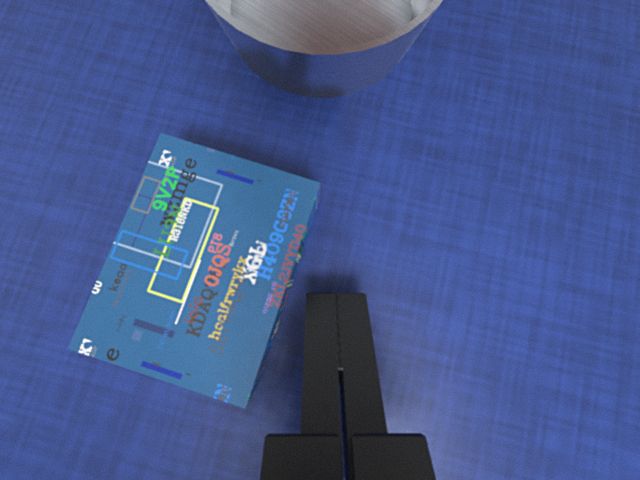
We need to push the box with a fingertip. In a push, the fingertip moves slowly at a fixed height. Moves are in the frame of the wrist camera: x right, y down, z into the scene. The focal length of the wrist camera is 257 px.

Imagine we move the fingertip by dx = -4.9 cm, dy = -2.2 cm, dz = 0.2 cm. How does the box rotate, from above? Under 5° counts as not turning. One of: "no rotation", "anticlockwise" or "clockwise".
anticlockwise

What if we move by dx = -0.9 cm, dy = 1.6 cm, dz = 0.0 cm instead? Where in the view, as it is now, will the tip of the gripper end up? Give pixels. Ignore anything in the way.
(318, 331)
